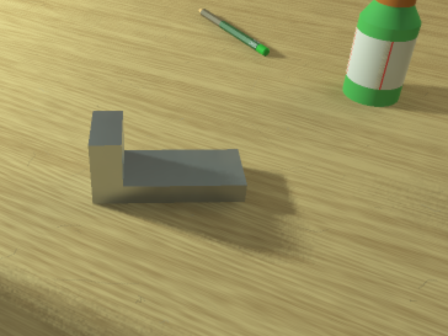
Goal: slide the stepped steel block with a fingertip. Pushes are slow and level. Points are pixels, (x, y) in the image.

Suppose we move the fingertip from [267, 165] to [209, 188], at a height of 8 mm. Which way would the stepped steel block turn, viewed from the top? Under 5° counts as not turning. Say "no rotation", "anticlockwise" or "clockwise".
clockwise
